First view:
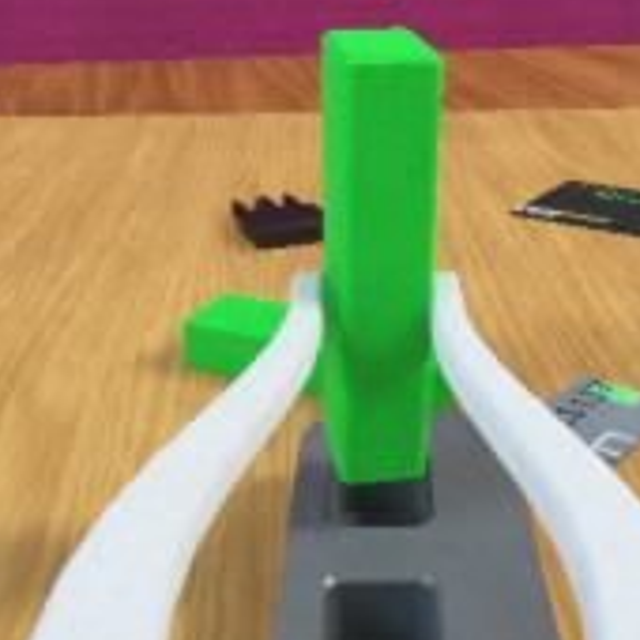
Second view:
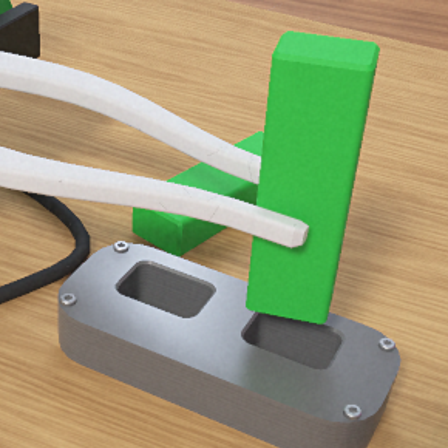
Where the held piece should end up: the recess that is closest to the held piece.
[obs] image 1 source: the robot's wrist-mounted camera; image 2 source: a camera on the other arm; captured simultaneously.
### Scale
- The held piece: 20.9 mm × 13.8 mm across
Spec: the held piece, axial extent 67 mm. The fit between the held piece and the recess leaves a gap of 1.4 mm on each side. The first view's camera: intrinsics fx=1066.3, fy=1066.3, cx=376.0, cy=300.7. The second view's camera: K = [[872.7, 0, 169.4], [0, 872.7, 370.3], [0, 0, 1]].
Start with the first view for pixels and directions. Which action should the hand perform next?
Tilt the held piece's rear end 3 deg away from the camera, pivoting on its lower end. Roll it 11 deg clockwise, as seen from its rear end. Shift the held piece 1.2 mm right and 3.3 mm away from the camera. Then guide it straight in.
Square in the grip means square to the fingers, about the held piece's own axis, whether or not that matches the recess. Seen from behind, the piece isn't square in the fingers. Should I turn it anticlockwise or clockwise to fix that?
clockwise
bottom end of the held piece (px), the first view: (372, 450)
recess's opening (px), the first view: (379, 485)
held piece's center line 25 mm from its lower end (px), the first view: (374, 313)
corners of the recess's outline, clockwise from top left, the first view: (333, 451), (424, 451), (430, 524), (328, 524)
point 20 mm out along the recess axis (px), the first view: (379, 380)
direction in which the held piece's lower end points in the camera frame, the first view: [-0.02, 0.91, 0.41]
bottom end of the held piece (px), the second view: (289, 303)
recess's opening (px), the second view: (293, 336)
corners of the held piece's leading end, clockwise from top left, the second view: (257, 283), (329, 296), (322, 324), (247, 310)
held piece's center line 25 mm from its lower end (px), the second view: (301, 221)
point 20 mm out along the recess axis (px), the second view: (307, 275)
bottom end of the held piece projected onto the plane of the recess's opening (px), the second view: (283, 329)
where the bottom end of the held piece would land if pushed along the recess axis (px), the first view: (372, 495)
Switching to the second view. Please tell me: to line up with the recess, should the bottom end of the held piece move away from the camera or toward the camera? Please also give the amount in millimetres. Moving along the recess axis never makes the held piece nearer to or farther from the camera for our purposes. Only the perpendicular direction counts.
toward, 1.9 mm
